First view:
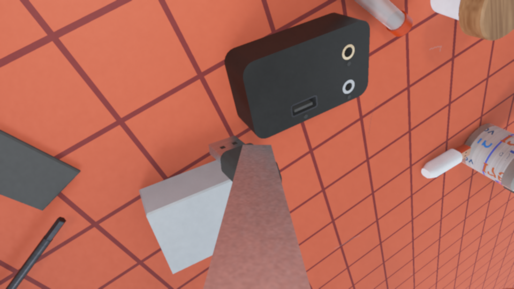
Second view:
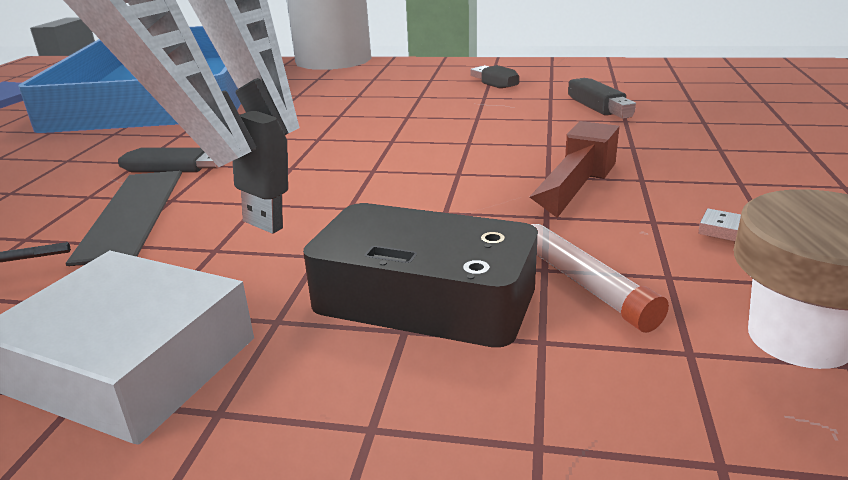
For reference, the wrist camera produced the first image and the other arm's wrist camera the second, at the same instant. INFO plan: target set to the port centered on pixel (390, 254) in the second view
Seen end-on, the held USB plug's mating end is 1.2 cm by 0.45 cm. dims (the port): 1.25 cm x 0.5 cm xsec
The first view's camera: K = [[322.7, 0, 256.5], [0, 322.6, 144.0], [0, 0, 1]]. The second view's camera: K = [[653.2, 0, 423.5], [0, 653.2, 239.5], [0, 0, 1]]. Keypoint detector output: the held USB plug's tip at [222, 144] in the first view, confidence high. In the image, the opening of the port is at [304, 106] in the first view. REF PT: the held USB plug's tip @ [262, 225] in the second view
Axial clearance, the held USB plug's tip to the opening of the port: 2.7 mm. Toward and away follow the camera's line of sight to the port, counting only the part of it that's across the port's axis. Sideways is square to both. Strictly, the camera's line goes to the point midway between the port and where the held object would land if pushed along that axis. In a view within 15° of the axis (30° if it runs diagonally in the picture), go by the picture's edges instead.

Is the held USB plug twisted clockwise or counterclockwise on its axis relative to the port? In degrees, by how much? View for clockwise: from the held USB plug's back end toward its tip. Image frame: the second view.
Clockwise, 10.8°
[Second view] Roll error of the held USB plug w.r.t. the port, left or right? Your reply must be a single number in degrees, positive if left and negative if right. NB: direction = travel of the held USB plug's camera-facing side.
10.8
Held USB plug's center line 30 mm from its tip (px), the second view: [258, 129]
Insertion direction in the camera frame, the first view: [-0.44, -0.48, 0.76]
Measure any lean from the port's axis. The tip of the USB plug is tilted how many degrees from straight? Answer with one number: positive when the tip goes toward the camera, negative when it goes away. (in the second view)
-3.3°
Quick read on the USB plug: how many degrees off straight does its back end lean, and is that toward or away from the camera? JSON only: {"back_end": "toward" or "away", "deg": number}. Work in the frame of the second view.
{"back_end": "toward", "deg": 3.3}
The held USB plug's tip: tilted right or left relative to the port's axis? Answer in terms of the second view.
Left
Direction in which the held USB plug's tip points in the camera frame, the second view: [-0.09, 0.86, 0.50]
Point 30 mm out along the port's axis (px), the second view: [383, 151]
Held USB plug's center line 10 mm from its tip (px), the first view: [234, 155]
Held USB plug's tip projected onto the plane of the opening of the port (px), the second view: [264, 233]
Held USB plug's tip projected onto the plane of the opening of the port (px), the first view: [219, 141]
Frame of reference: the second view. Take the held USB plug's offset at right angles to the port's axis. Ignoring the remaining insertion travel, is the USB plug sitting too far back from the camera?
Yes.
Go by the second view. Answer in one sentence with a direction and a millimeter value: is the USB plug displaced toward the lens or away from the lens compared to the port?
It is displaced 22.1 mm away from the lens.
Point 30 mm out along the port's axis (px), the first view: [348, 137]
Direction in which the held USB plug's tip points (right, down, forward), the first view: [-0.55, -0.42, 0.72]
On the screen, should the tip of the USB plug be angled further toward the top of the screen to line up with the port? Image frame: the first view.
Yes
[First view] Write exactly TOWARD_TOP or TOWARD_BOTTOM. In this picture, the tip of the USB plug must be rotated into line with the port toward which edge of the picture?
TOWARD_TOP
